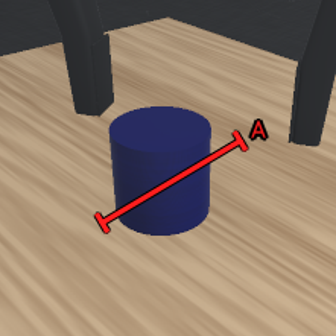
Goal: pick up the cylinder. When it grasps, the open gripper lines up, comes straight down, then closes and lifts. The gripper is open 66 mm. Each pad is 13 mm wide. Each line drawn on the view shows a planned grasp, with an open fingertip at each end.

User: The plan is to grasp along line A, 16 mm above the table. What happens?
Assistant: It's held firmly, and lifts cleanly.
